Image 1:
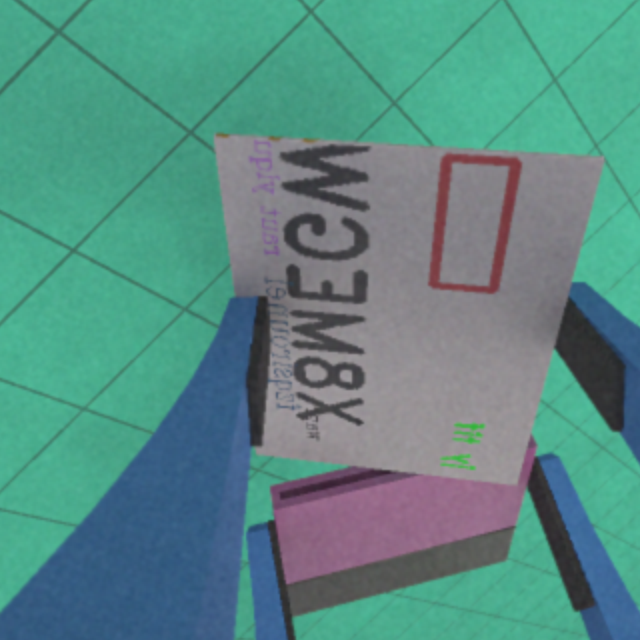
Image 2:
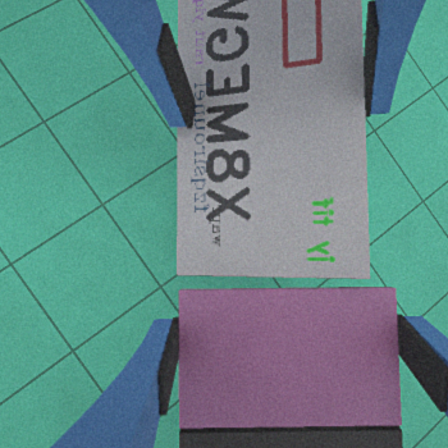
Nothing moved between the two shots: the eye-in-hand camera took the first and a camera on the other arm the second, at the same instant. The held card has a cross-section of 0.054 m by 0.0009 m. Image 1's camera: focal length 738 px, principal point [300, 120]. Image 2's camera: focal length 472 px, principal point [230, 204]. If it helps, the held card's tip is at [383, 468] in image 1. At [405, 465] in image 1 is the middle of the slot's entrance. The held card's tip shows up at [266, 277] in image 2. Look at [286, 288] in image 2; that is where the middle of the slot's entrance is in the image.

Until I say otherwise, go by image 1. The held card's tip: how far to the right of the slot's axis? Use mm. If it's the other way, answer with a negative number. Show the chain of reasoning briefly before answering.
Tip at [383, 468], slot at [405, 465]
Gap along the axis ≈ 3.2 mm
Pushed straight in, it lands at [383, 475]
Its miss has a component of 22.1 px to the left
Scale that way ≈ 4.78 px/mm
Offset = 22.1 / 4.78 = 4.6 mm
So: -4.6

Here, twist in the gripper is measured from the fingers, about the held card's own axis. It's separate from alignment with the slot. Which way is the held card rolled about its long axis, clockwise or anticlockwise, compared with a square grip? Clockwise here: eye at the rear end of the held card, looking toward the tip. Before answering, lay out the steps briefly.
Across its tip, its midline runs from [262, 453] to [509, 483]
Square in the fingers, that would run from [260, 472] to [506, 463]
So it's rolled about 9° clockwise
So: Clockwise

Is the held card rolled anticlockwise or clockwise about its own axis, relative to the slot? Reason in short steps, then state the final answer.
Across its tip, its midline runs from [262, 453] to [509, 483]
Matched to the slot, that would run from [262, 496] to [498, 441]
So it's rolled about 20° clockwise
So: Clockwise

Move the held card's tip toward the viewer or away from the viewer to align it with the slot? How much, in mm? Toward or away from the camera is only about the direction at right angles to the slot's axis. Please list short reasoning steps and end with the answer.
Image 1: tip at [383, 468], slot at [405, 465]
Image 2: tip at [266, 277], slot at [286, 288]
Let g be the gap along the axis, d the offset away from image 1's camera, and s the offset to the right in image 1
s ≈ -4.6 mm
In image 1 it looks -1.1 mm out along the axis: 0.48 g + 0.88 d + 0.02 s = -1.1
In image 2 it looks 3.1 mm out along the axis: 1.0 g + 0.08 d - 0.02 s = 3.1
Solving: g = 3.2 mm, d = -2.9 mm
So: Away, 2.9 mm

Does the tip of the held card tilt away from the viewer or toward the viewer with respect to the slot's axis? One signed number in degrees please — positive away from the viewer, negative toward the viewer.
0

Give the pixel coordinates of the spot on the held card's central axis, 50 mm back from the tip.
[392, 312]

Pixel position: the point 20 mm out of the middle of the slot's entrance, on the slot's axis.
[409, 412]

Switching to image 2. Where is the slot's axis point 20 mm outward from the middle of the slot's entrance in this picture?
[284, 215]

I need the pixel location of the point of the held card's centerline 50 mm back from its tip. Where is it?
[264, 97]

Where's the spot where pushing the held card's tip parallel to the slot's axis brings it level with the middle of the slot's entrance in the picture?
[267, 289]
